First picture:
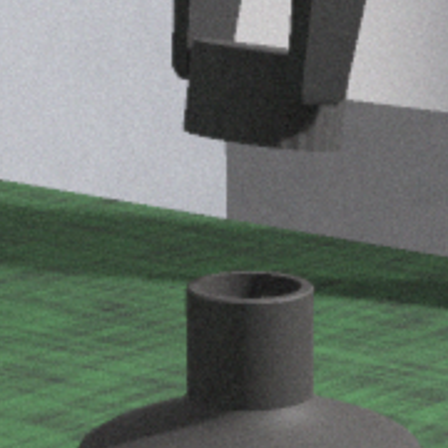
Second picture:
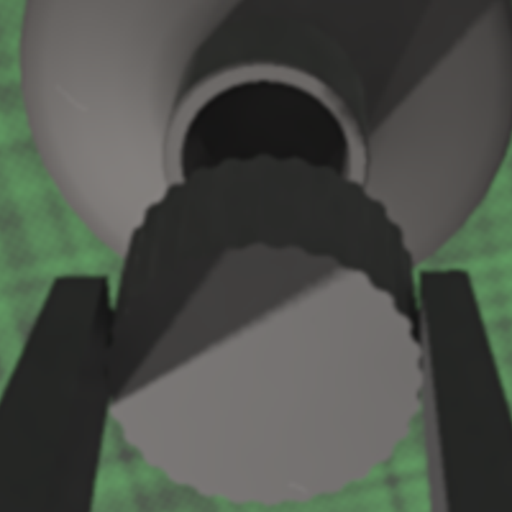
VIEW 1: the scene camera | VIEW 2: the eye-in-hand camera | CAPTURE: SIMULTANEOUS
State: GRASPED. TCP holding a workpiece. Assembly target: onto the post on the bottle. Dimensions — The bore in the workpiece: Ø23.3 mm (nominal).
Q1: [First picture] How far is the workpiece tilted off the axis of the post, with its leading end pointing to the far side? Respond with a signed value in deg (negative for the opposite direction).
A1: -5

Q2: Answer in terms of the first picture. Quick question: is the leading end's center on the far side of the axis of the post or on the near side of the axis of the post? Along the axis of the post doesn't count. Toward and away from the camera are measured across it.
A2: Far side

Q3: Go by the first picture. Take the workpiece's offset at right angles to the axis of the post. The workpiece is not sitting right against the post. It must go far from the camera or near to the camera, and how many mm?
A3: Near to the camera, by 3 mm.

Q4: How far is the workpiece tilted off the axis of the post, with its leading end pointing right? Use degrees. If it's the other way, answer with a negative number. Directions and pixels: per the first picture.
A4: -7

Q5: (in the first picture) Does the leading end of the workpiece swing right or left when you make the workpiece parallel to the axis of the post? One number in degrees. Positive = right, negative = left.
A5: 7
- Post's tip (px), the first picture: x=249, y=285
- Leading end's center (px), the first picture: x=261, y=139
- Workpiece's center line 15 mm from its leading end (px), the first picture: x=272, y=51
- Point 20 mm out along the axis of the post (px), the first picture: x=249, y=170
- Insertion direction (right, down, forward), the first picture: [-0.02, 0.96, 0.28]
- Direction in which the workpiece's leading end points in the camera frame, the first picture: [-0.13, 0.97, 0.19]
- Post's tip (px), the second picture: x=266, y=162
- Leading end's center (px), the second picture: x=269, y=285
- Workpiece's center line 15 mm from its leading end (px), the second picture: x=264, y=379
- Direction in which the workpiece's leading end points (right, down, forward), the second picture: [-0.05, -0.56, 0.83]
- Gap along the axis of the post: 25 mm
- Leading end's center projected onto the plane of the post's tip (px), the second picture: x=276, y=192
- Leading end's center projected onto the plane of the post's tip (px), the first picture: x=261, y=281

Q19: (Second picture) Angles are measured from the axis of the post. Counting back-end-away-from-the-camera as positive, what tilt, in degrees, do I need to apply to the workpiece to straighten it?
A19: -8 degrees

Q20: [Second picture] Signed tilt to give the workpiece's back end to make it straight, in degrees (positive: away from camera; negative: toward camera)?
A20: -8°

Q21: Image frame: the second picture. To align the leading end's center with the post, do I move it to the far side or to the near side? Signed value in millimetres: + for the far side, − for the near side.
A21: -3

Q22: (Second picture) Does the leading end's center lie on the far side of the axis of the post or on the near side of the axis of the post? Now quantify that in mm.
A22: Far side, 3 mm

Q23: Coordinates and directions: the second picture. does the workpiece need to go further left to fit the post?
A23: yes
